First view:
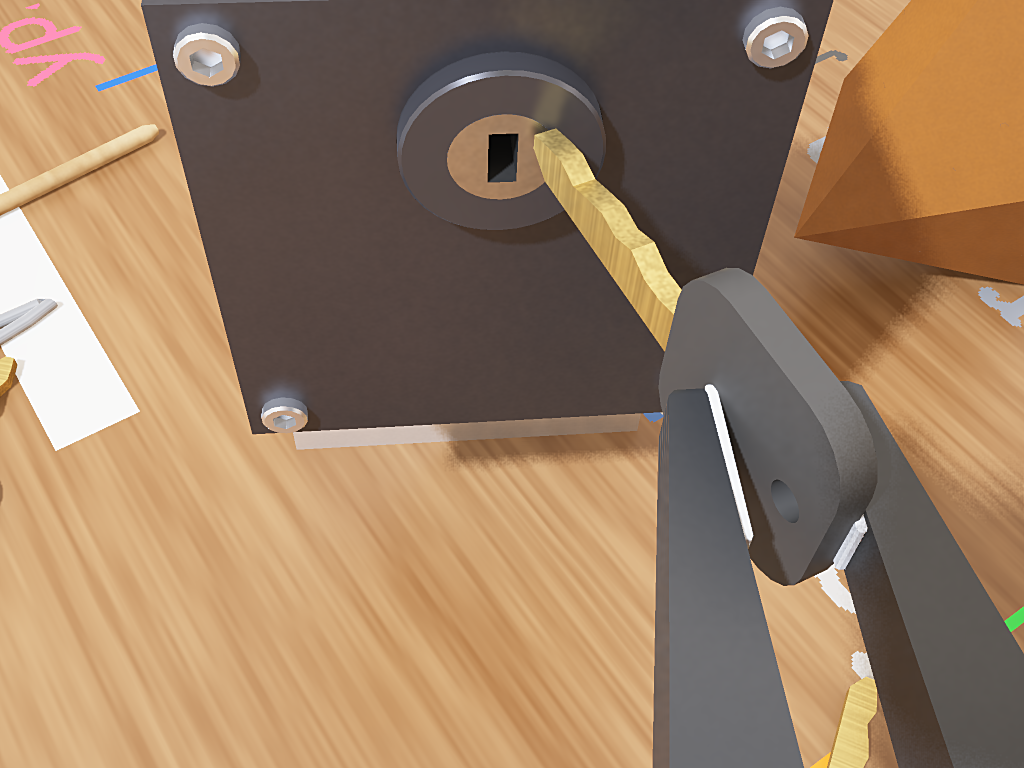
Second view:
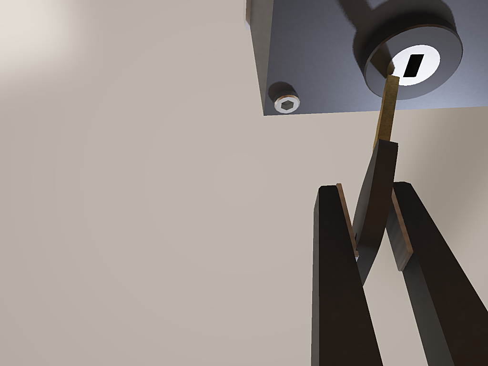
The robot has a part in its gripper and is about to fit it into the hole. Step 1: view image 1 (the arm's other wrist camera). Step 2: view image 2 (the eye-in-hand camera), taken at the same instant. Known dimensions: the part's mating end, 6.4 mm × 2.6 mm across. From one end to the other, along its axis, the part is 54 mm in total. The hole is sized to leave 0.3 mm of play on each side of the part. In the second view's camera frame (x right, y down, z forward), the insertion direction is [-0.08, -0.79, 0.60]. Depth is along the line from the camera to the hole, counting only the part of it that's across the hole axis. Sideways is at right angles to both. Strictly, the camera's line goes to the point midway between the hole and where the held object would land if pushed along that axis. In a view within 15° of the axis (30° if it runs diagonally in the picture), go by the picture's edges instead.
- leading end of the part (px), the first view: (544, 138)
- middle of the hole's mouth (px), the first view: (502, 158)
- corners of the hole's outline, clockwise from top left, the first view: (488, 134), (518, 132), (516, 181), (487, 182)
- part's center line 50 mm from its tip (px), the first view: (808, 502)
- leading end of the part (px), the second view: (392, 78)
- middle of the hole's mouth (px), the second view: (413, 65)
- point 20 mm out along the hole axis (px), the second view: (439, 127)
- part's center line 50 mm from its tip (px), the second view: (363, 249)
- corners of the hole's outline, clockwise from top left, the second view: (410, 54), (424, 53), (415, 76), (402, 77)
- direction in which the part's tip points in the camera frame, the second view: [0.28, -0.74, 0.61]
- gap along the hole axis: 1 mm
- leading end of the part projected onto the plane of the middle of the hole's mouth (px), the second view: (391, 76)
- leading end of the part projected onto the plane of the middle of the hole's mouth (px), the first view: (544, 134)

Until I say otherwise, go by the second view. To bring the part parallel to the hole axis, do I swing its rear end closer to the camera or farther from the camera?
farther

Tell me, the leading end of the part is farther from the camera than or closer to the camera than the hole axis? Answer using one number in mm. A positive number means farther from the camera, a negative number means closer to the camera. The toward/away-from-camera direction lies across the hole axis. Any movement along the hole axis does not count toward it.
1

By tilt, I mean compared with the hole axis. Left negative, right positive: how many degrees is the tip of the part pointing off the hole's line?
17°

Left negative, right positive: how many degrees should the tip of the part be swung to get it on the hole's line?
-17°

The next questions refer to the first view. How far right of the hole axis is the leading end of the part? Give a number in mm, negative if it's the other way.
5

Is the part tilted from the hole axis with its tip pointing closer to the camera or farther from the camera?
closer

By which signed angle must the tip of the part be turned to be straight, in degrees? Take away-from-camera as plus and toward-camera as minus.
+5°
